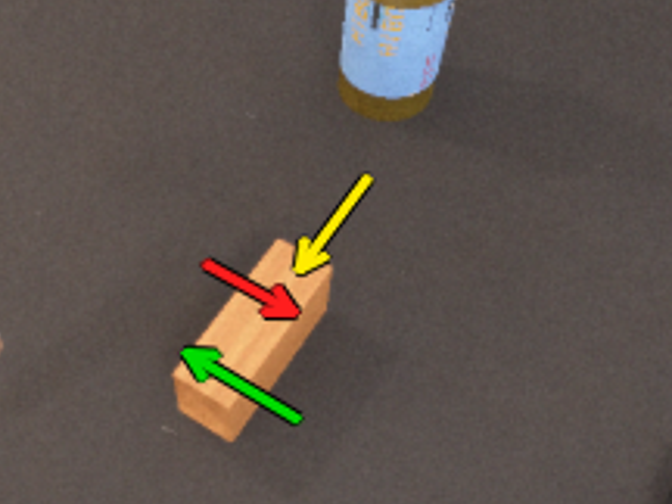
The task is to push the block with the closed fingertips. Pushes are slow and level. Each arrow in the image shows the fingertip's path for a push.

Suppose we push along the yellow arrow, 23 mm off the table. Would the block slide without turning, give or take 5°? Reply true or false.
true
